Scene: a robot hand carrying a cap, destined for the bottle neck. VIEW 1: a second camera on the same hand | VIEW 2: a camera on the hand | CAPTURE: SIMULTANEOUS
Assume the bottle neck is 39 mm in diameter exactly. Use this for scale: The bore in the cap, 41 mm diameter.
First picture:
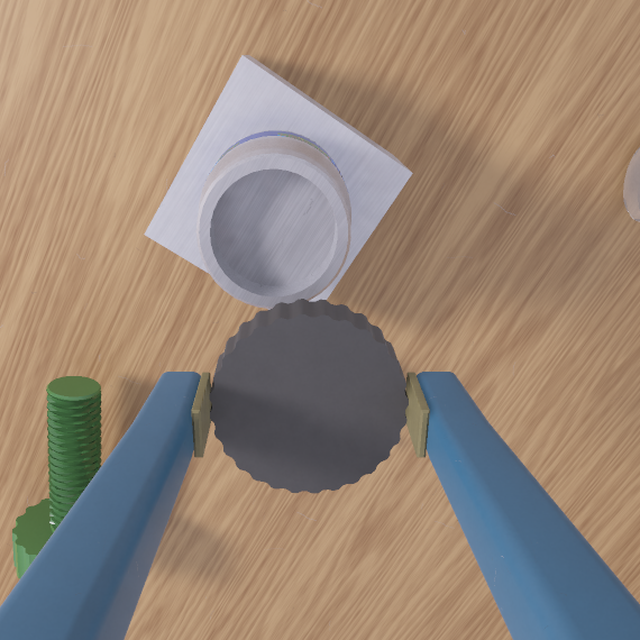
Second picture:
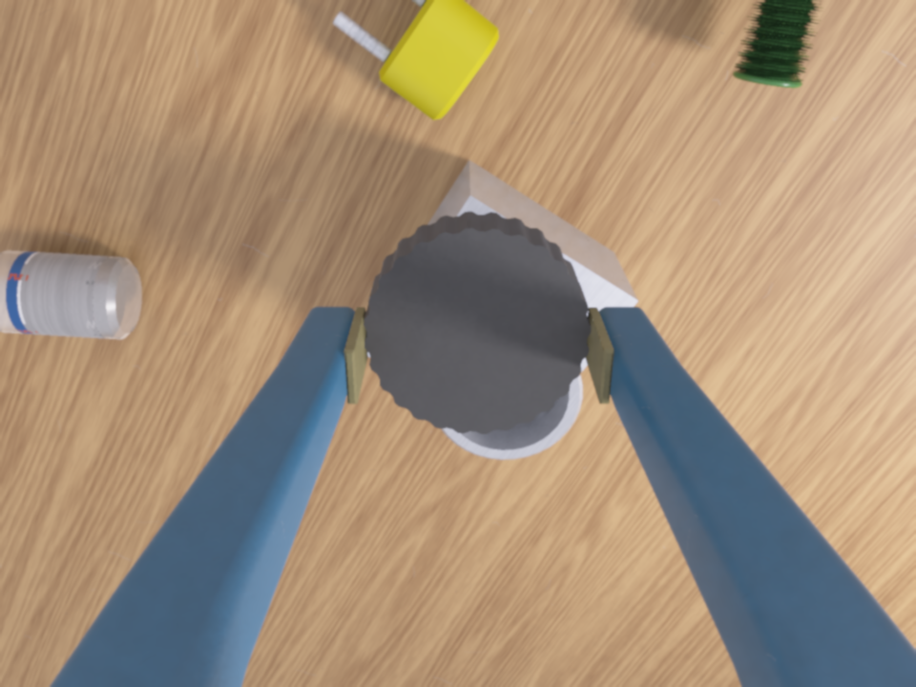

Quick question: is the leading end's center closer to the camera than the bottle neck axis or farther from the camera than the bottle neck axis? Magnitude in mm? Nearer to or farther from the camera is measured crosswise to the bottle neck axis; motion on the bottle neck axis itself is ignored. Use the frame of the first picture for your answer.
farther, 32 mm

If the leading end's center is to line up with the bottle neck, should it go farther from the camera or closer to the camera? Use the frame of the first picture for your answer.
closer
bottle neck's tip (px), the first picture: (273, 235)
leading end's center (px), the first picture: (307, 389)
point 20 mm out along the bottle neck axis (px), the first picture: (272, 255)
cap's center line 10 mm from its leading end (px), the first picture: (308, 407)
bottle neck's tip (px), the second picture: (506, 397)
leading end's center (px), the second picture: (476, 315)
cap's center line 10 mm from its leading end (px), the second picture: (477, 335)
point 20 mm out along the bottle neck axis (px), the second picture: (510, 439)
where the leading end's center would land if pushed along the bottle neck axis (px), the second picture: (474, 277)
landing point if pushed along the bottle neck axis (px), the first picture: (305, 355)
